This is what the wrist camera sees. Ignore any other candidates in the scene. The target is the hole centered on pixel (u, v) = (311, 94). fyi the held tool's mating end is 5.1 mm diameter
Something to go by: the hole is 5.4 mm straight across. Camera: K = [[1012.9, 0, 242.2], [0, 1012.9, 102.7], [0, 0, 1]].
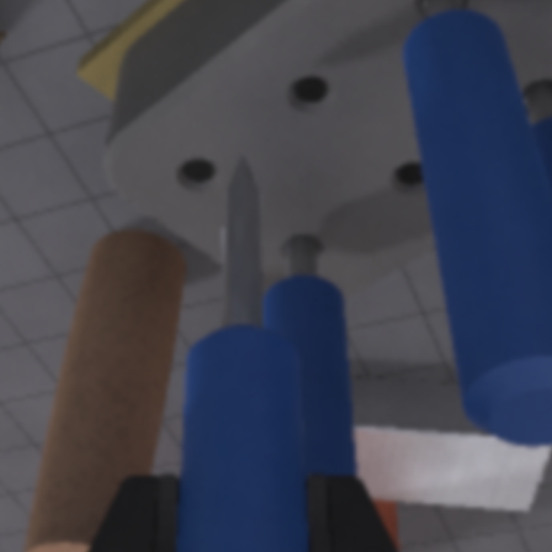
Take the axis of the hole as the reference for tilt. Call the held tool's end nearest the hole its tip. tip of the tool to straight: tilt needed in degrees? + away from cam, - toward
+2°
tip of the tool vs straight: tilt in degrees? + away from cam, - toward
-2°
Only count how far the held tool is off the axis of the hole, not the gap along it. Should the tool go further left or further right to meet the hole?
right
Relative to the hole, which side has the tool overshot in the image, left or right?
Left
